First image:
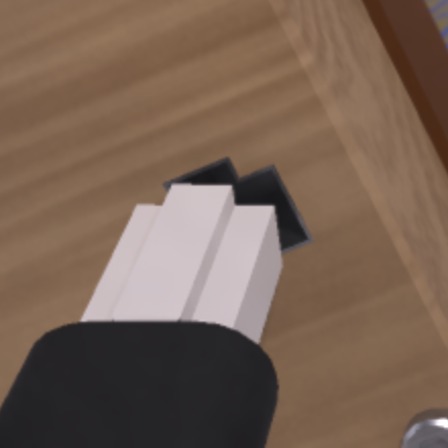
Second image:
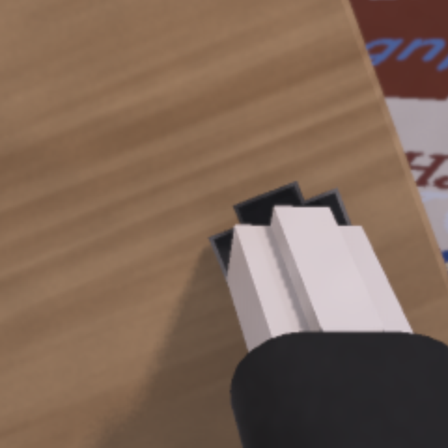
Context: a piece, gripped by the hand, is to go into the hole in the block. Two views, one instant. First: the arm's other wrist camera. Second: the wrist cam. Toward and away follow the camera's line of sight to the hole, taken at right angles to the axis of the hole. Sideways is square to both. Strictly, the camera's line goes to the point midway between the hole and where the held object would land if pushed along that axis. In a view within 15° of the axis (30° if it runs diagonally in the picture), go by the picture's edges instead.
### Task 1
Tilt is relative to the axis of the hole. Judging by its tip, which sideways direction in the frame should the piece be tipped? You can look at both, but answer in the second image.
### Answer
Left
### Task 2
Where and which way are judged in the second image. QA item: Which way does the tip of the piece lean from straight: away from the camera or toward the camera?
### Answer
The tip leans 11° toward the camera.
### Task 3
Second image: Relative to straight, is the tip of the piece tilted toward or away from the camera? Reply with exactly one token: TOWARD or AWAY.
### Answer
TOWARD
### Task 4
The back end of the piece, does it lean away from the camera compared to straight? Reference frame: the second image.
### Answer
Yes
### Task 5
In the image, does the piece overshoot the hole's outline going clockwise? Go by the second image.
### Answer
Yes.
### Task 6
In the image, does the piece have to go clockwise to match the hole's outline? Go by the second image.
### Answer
No.
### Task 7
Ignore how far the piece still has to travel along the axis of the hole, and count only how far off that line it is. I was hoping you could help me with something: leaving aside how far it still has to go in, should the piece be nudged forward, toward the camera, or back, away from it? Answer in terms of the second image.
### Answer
back
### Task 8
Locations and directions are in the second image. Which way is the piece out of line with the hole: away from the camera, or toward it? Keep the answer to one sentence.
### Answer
It is out of line toward the camera.
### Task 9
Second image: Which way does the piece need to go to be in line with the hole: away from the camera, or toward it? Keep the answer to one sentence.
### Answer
It needs to go away from the camera.
